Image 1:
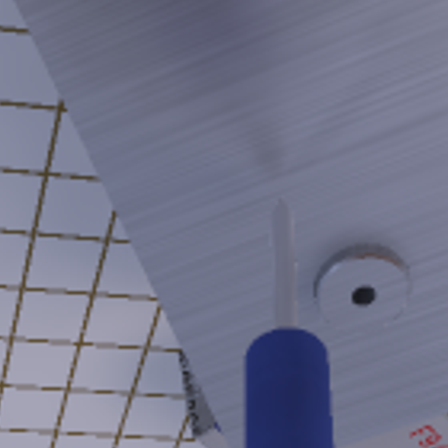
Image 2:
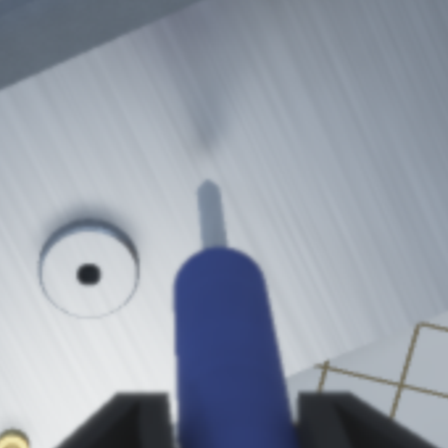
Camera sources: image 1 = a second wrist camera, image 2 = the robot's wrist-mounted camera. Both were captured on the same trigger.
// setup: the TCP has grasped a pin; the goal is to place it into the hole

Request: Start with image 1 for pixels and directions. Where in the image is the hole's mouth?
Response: x=363, y=296
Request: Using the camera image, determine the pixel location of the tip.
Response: x=281, y=198
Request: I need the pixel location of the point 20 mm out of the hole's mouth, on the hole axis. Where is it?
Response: x=389, y=400
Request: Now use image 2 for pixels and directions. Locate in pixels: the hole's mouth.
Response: x=89, y=274
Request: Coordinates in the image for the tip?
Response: x=207, y=180
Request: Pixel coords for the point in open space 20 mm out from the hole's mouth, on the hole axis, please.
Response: x=86, y=372
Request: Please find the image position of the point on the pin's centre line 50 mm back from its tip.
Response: x=233, y=410
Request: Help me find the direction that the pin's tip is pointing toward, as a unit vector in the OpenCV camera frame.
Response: [0.04, -0.20, 0.98]
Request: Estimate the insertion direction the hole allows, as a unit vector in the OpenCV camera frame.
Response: [0.00, -0.28, 0.96]
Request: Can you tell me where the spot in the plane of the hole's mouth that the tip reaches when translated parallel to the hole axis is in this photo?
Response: x=207, y=179
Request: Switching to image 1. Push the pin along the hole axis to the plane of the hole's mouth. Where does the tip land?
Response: x=281, y=197
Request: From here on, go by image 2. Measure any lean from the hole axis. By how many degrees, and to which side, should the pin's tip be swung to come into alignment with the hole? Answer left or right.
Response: 1.8 degrees, left
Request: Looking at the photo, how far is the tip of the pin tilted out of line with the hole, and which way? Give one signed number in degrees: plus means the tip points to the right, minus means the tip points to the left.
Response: 1.8°
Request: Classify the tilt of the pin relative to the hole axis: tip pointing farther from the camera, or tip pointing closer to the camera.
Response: Farther
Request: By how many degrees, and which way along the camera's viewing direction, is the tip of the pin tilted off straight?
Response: 4.8° away from the camera
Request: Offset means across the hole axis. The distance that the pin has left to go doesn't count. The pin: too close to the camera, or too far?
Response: Too close
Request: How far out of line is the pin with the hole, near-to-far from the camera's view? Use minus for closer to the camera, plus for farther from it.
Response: -11 mm
